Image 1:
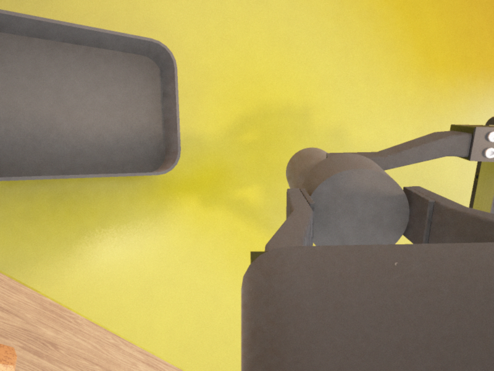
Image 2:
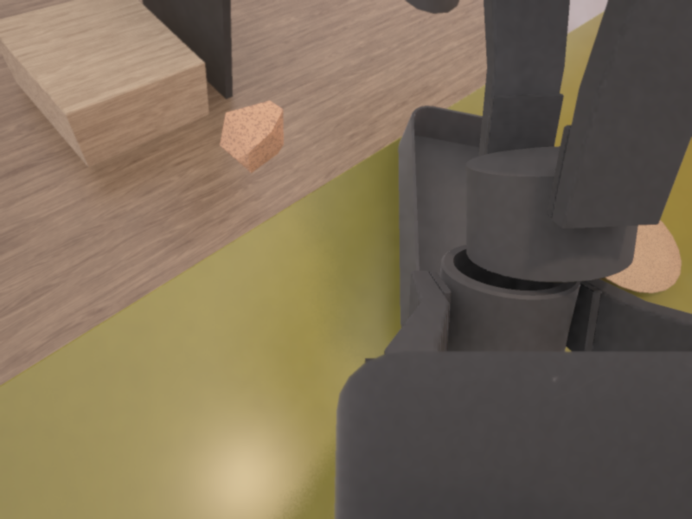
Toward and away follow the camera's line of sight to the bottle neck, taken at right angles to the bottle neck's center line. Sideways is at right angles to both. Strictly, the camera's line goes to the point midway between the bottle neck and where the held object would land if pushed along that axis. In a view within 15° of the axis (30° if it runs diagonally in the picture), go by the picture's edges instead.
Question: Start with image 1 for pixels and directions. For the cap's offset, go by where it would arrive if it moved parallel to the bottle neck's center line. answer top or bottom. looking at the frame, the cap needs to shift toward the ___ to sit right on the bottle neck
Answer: bottom
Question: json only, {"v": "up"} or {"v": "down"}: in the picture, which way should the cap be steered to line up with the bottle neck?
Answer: {"v": "down"}
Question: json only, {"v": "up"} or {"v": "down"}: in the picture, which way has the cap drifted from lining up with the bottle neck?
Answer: {"v": "up"}
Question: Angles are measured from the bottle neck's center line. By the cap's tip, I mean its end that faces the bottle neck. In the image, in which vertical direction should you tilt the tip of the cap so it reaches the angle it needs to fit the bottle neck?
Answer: Down
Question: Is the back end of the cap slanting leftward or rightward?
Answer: It slants leftward.
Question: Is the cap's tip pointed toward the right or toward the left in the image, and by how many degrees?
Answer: Toward the right, 2.7°
